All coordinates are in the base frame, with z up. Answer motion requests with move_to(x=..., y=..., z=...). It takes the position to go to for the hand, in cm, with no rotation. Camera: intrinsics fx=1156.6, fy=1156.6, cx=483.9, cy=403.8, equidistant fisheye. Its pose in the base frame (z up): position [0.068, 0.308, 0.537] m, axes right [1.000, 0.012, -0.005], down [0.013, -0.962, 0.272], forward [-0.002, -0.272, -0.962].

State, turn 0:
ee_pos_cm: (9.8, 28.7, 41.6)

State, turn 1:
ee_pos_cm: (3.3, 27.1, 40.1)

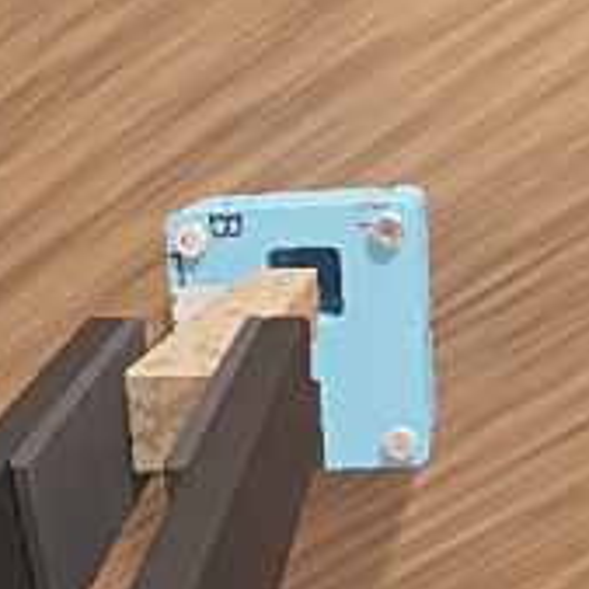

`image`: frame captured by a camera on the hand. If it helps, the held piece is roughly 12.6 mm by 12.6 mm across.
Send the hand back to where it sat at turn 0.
move_to(x=9.8, y=28.7, z=41.6)
